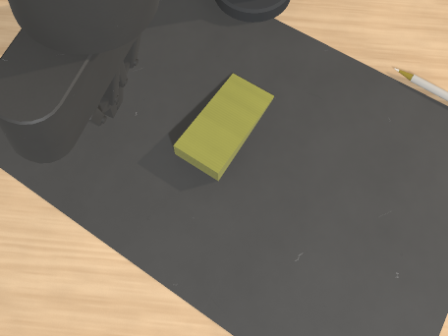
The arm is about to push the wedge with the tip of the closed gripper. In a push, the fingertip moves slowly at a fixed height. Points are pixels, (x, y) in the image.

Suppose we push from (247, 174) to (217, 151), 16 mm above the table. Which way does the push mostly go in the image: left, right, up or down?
left

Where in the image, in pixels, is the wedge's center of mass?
(218, 132)

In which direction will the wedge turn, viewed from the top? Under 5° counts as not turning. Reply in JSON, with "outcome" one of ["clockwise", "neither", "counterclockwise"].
{"outcome": "clockwise"}
